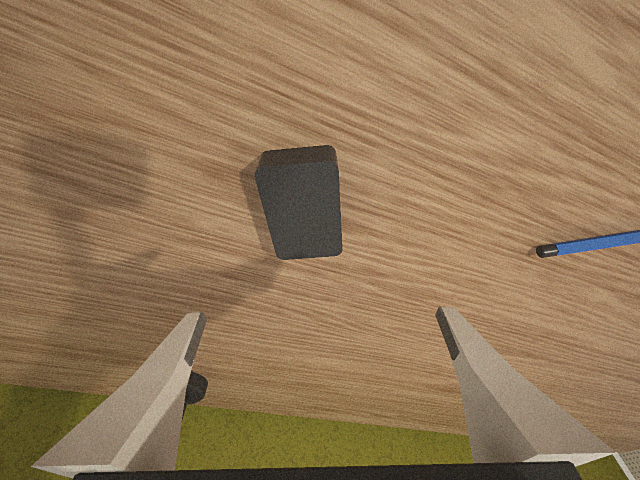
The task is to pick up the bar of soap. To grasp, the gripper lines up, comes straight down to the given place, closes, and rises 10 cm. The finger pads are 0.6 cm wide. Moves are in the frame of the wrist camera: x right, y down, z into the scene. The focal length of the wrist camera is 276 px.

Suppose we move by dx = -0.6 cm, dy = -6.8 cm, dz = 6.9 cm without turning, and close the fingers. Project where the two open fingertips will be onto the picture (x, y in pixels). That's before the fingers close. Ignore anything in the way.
(240, 180) and (381, 177)

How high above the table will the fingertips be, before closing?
1.5 cm

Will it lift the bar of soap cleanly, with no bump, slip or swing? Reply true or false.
true
